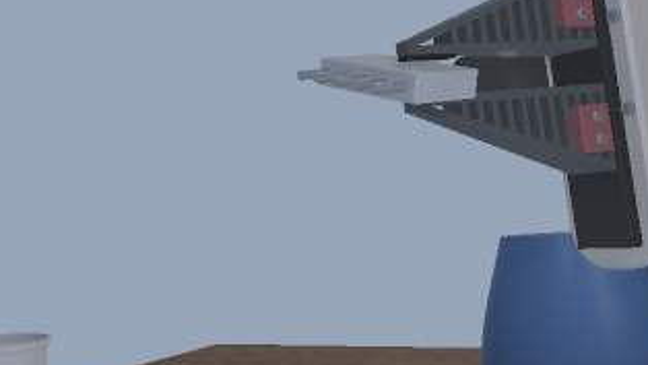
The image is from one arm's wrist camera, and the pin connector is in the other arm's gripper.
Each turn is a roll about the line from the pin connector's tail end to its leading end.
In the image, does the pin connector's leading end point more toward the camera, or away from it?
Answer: toward

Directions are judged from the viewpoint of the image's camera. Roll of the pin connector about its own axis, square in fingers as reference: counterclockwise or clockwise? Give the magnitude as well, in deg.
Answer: 18 degrees clockwise

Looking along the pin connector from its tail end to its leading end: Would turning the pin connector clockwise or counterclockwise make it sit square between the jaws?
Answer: clockwise

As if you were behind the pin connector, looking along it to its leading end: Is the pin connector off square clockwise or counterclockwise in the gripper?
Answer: counterclockwise
